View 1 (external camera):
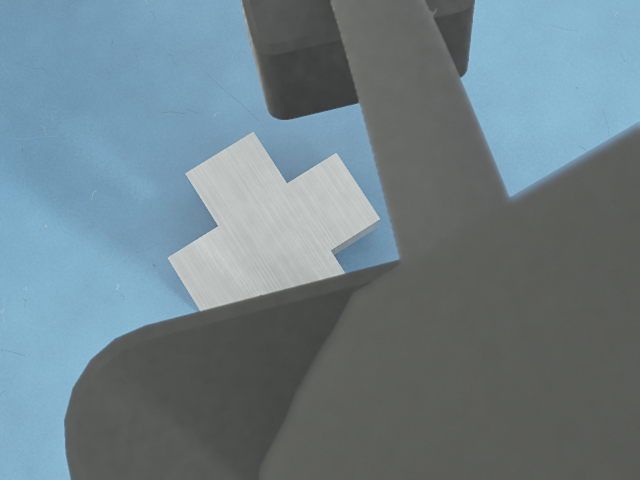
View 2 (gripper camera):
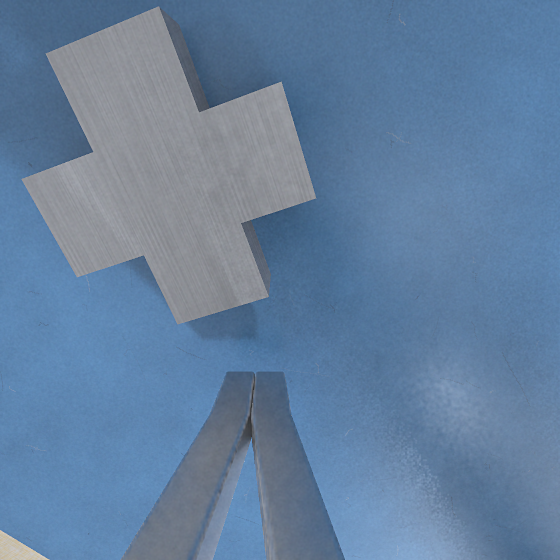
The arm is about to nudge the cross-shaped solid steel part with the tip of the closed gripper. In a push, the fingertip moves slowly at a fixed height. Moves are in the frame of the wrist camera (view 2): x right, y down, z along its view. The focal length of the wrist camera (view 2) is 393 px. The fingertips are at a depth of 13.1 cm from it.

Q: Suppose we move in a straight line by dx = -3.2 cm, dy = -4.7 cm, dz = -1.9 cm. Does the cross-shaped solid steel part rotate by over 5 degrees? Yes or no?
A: Yes
